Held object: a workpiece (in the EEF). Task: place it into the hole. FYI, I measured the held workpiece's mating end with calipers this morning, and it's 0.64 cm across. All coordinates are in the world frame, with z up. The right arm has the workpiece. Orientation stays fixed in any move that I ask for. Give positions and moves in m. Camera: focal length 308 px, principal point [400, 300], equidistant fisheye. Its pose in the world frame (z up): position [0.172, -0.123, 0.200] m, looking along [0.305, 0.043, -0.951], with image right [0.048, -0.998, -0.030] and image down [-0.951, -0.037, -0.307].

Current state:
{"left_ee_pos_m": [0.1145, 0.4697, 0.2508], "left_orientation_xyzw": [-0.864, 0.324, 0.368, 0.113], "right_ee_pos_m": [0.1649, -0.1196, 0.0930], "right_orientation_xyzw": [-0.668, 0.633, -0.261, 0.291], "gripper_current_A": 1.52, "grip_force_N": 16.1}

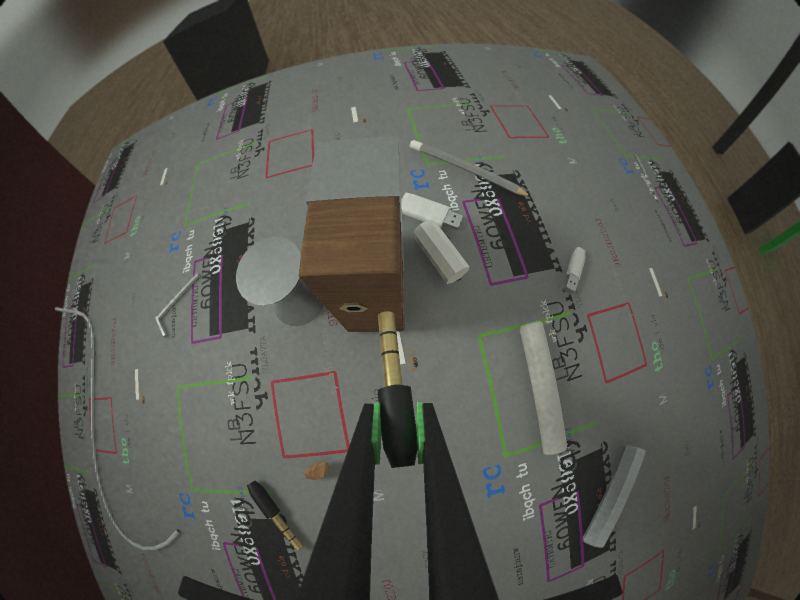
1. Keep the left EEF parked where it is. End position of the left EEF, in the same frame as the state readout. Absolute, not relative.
[0.1145, 0.4697, 0.2508]
